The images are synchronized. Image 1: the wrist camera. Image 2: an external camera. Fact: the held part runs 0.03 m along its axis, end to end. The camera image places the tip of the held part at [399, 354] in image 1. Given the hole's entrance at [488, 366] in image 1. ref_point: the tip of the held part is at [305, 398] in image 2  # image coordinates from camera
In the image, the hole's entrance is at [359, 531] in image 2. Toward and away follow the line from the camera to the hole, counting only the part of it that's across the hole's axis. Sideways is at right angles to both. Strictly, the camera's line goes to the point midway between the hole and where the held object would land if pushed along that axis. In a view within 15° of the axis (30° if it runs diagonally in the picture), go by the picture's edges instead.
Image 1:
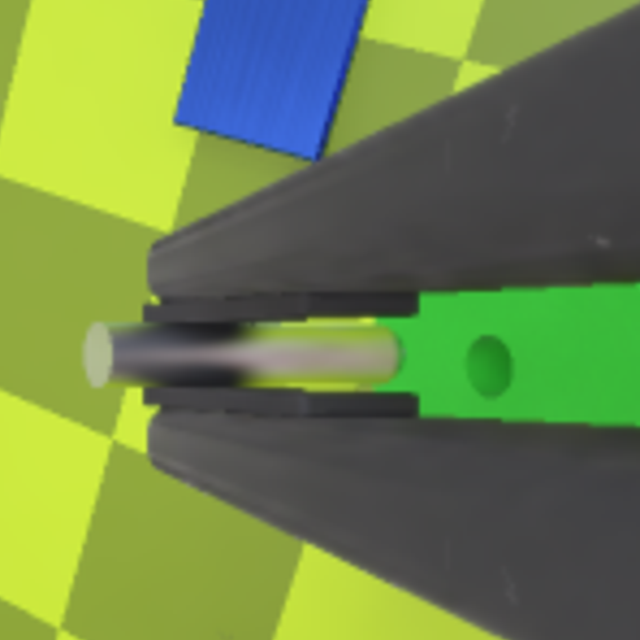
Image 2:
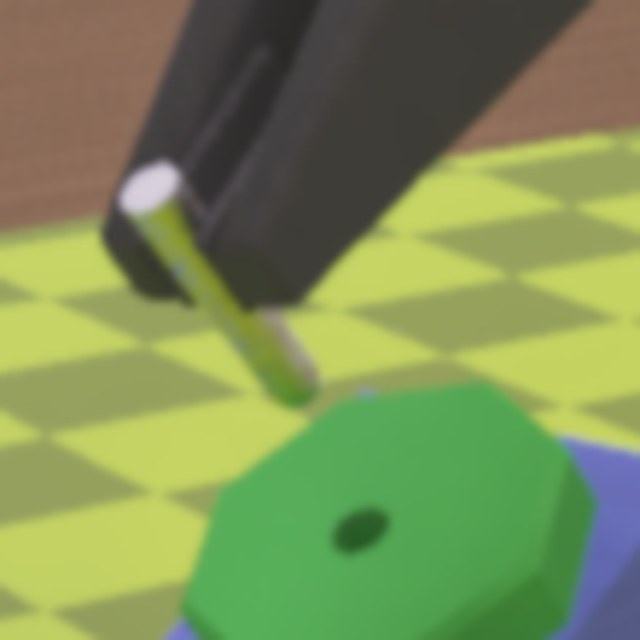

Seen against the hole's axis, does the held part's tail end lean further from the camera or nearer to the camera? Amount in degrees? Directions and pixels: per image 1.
4.1° further
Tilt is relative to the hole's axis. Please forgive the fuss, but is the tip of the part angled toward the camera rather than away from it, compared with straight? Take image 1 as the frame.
Yes
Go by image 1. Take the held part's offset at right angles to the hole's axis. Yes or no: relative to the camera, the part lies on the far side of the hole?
No
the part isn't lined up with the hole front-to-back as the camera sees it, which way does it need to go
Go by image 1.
back, away from the camera
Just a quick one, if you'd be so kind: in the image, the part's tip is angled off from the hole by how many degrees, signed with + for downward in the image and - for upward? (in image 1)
+3.9°
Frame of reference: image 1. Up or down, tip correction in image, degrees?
Up 3.9°
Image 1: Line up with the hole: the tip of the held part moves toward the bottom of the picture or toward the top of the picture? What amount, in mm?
2 mm down
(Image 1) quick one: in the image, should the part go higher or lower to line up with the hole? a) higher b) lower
b
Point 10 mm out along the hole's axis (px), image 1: [408, 373]
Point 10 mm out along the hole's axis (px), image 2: [320, 462]
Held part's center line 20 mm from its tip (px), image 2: [204, 263]
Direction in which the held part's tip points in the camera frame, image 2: [0.35, 0.66, 0.66]
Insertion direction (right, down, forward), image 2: [0.27, 0.71, 0.65]
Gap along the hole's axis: 15 mm
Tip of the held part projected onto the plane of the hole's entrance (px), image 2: [362, 498]
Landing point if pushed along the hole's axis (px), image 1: [519, 345]
